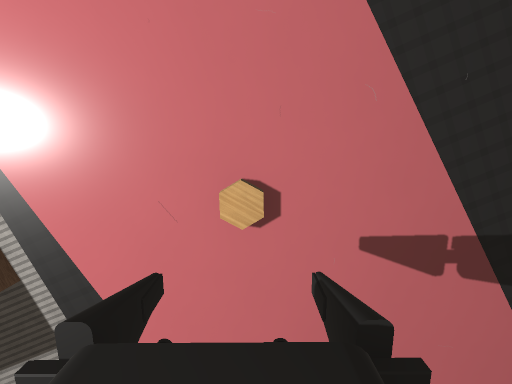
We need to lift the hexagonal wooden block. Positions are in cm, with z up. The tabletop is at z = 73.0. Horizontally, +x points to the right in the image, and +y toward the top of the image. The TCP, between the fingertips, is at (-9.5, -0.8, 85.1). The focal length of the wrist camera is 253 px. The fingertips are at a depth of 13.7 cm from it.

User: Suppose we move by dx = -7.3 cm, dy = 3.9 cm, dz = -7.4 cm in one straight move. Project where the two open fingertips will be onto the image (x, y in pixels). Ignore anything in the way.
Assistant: (102, 189) and (201, 188)

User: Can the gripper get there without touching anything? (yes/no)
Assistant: yes
